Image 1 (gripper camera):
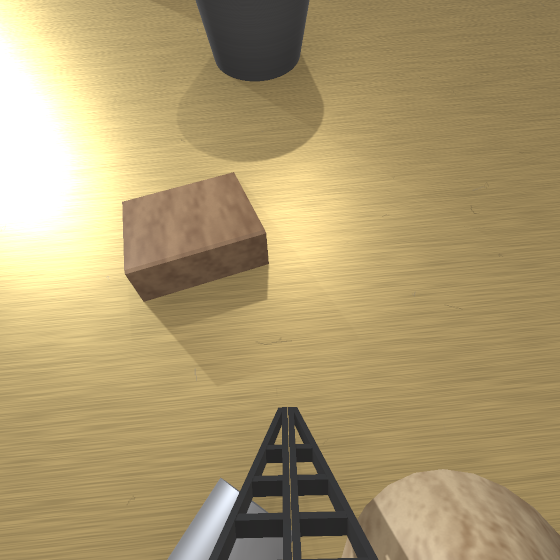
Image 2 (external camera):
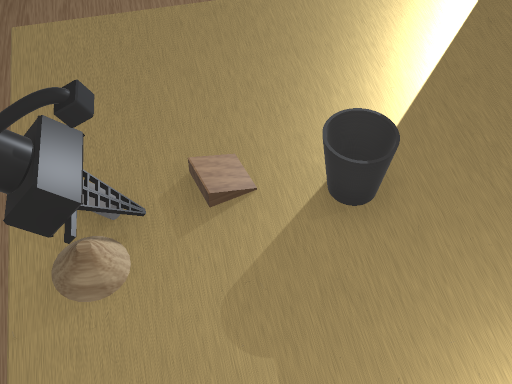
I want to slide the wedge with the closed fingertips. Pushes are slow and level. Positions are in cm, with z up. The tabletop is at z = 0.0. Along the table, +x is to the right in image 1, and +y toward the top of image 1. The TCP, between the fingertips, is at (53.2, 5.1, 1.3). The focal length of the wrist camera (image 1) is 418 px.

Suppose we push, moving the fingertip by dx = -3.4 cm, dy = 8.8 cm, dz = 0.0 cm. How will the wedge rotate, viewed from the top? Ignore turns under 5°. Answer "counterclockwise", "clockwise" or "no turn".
counterclockwise
